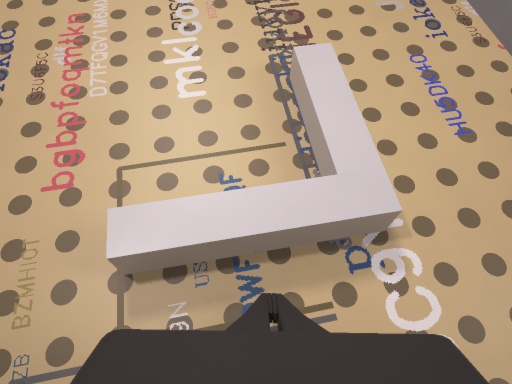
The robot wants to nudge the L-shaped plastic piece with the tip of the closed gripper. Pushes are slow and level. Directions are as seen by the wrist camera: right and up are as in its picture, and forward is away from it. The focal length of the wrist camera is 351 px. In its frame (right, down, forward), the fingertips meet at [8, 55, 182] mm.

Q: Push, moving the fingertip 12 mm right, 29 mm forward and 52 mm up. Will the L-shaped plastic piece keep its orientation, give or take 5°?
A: Yes
